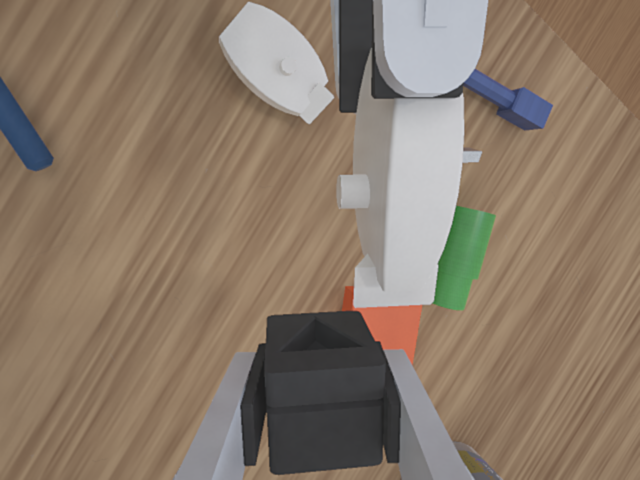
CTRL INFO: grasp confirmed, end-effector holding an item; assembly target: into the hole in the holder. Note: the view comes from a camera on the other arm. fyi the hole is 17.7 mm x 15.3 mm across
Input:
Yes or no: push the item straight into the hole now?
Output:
No. Tilt the item's tail end 7° further from the camera, pivoting on its tip. Move the item 14.7 mm to the left and 3.8 mm nearer to the camera. Then guide it straight in.
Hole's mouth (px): (319, 336)
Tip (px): (387, 295)
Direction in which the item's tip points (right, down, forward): [-0.01, 0.93, 0.36]
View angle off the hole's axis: 63°
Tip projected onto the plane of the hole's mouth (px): (386, 330)
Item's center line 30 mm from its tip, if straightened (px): (391, 155)
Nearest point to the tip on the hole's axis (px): (318, 300)
